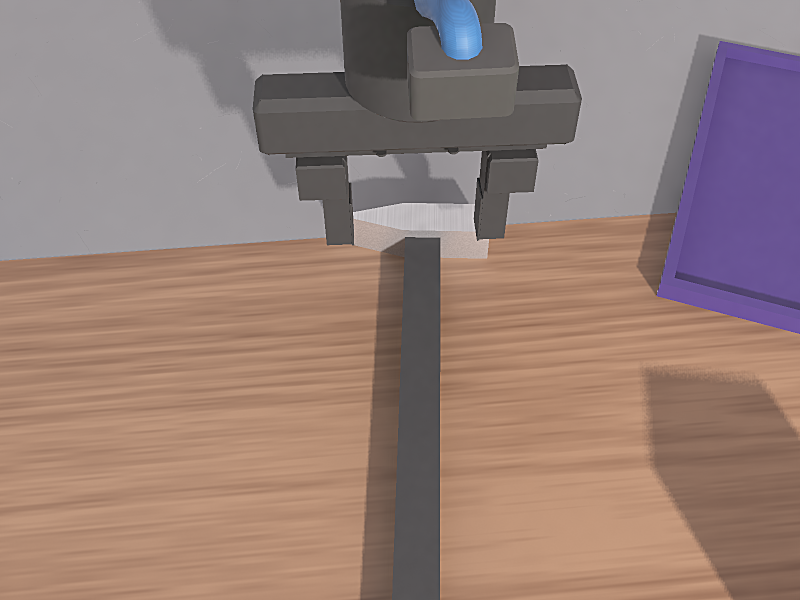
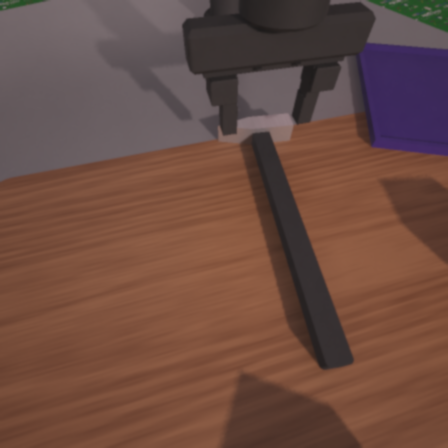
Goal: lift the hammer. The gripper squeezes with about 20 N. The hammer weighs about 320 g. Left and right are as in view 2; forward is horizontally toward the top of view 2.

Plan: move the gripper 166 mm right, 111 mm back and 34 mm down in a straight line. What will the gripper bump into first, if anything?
Nothing
